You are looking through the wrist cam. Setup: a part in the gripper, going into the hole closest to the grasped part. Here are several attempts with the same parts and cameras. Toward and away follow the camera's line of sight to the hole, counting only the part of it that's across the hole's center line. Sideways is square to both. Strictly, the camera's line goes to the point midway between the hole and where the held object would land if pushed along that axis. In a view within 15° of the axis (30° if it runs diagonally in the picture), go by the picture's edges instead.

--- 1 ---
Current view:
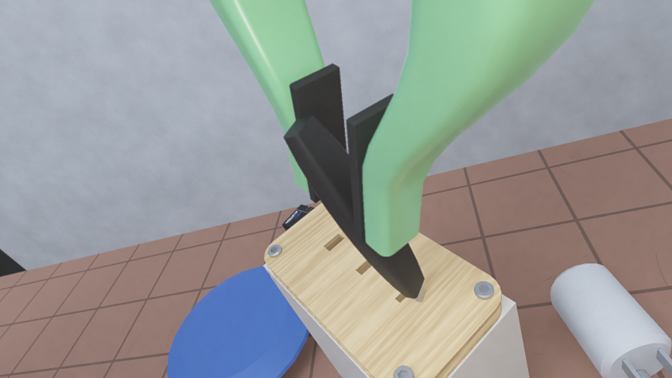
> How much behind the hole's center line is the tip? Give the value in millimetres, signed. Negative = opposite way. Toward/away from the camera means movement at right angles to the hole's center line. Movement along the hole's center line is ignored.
-2

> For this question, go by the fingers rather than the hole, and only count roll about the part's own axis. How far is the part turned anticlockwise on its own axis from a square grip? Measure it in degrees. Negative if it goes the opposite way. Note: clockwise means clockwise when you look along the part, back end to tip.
24

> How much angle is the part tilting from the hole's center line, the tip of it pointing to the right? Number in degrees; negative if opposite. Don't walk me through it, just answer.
13

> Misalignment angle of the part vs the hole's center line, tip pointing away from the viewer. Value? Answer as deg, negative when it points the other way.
-5
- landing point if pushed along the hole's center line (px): (421, 297)

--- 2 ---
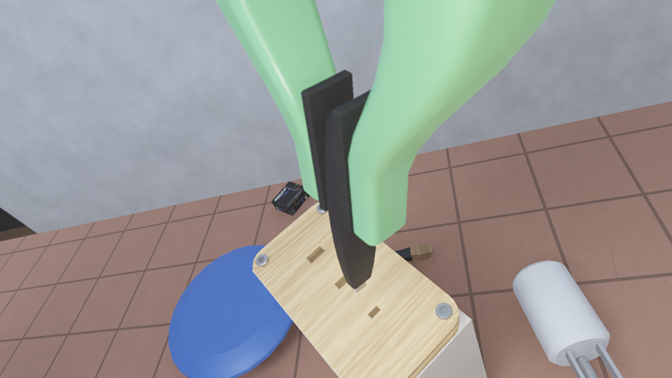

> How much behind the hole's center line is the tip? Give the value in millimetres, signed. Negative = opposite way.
2

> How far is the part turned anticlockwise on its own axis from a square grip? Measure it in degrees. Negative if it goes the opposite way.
0

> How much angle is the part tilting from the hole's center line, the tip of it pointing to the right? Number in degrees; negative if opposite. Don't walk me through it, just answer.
-12

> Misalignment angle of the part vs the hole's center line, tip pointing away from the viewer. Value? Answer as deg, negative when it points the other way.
-1
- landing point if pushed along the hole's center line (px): (371, 308)

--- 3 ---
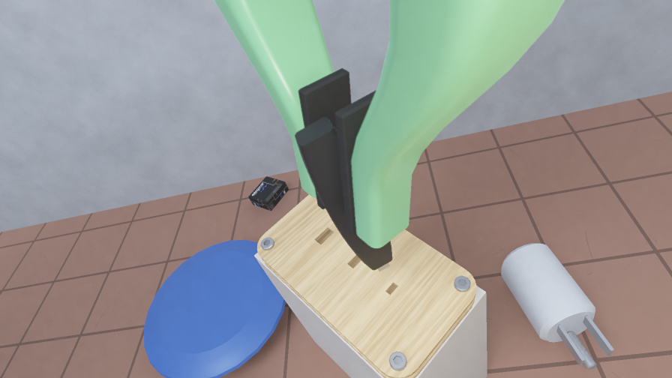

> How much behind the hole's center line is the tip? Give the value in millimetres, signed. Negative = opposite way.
2

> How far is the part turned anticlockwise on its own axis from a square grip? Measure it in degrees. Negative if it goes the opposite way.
-18

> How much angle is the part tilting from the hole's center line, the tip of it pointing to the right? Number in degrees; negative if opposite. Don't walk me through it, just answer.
7

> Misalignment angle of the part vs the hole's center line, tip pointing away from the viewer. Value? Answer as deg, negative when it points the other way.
4
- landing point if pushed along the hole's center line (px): (386, 284)

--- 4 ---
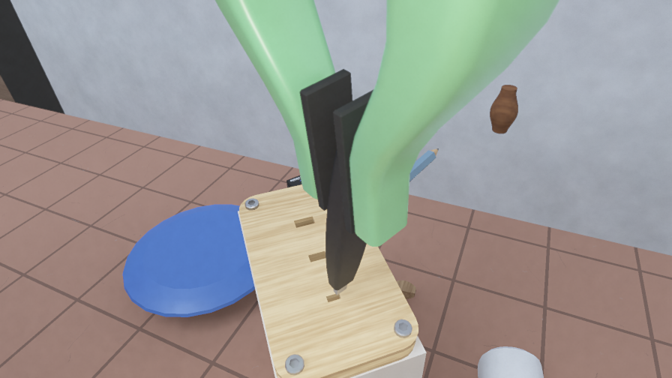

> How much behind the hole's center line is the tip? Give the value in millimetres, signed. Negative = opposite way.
1

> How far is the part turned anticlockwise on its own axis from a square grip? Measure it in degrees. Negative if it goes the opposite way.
0

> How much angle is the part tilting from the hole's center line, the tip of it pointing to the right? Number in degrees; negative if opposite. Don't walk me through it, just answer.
-4

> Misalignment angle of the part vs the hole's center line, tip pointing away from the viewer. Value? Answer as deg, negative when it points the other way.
0
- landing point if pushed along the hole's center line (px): (339, 295)

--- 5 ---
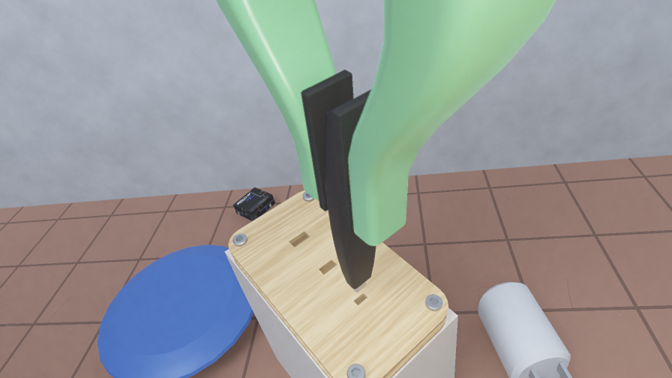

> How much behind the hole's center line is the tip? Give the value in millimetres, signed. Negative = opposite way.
0

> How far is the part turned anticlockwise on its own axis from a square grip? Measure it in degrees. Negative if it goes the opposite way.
0

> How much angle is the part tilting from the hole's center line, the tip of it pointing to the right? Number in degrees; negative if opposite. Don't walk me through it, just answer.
0

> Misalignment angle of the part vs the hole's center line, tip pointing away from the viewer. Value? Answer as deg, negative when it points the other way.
0
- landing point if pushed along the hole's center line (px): (360, 299)

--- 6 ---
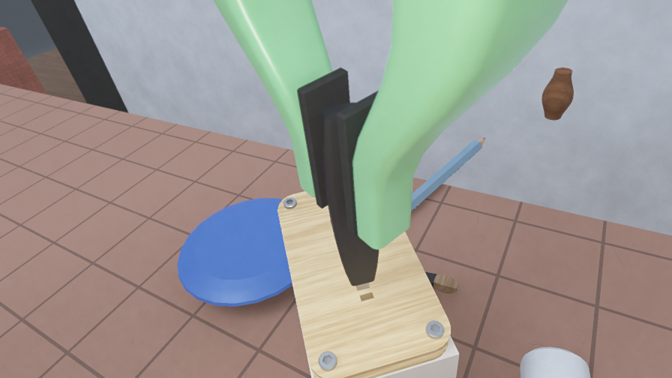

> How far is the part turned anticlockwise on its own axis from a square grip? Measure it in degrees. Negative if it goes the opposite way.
-28

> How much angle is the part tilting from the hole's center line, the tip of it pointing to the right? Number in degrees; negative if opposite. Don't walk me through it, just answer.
1

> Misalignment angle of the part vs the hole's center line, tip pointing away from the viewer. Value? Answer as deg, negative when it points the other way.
0
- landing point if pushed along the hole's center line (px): (363, 296)
